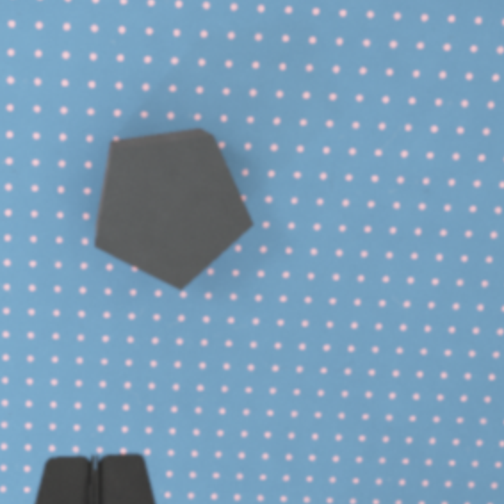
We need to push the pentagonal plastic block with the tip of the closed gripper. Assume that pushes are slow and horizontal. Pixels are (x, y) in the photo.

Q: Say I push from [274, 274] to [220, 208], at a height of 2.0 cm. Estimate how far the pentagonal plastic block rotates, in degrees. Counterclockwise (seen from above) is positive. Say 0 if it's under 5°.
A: 22
